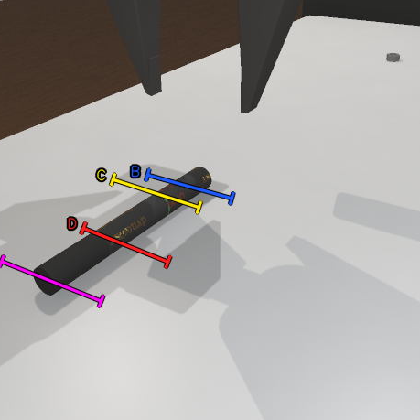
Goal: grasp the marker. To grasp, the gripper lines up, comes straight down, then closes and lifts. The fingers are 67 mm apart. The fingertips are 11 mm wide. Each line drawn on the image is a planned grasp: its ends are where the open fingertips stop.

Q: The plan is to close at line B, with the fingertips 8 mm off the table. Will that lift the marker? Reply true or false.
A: true
